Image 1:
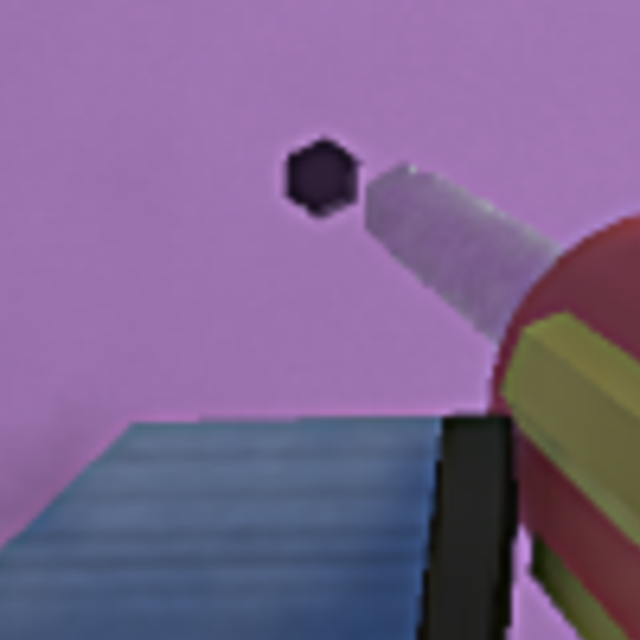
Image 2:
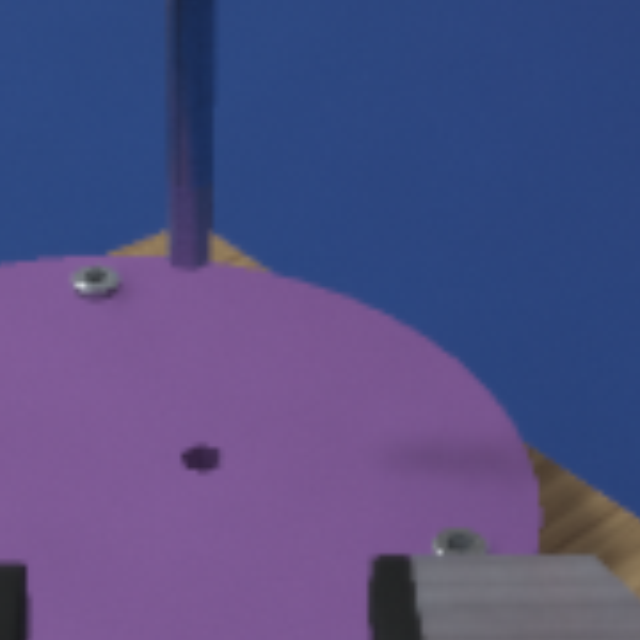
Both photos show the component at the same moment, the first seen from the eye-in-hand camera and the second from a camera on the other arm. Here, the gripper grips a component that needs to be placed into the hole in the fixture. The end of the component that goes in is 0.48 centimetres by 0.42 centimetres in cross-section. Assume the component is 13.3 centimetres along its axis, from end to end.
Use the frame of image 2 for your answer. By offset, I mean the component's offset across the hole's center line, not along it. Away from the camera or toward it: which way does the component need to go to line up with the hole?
toward
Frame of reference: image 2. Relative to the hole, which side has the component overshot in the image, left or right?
Left
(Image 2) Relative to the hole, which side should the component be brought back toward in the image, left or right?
Right
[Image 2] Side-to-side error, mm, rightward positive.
-1.7 mm
